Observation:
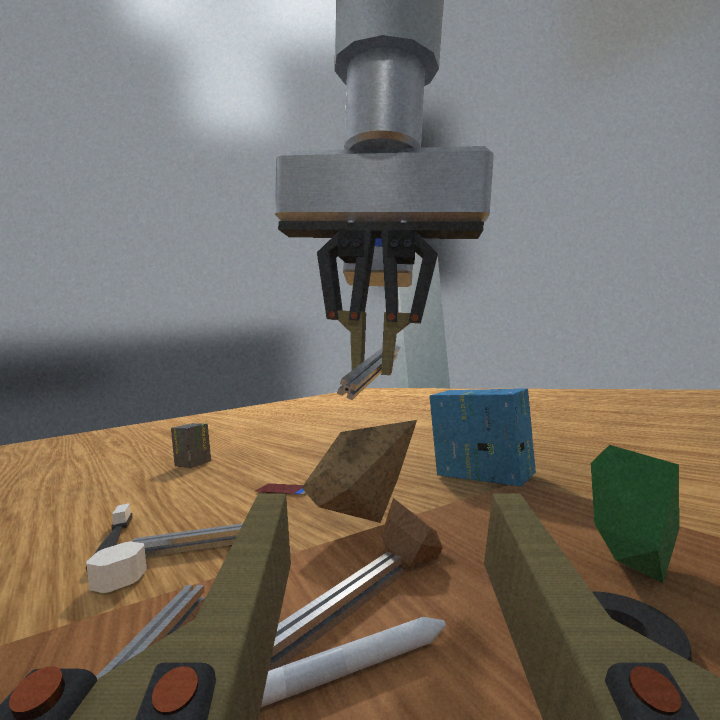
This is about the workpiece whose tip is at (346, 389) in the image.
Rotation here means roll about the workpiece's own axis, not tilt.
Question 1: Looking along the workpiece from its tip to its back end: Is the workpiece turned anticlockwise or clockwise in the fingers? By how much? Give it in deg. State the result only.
Clockwise, 17 deg
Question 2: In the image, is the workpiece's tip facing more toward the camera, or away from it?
Toward
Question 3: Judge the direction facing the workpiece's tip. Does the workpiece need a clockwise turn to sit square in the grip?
No
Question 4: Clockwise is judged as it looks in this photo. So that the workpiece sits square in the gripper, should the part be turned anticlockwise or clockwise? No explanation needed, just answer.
Anticlockwise
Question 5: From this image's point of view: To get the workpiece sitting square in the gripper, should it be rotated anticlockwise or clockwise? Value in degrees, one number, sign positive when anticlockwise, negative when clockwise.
17
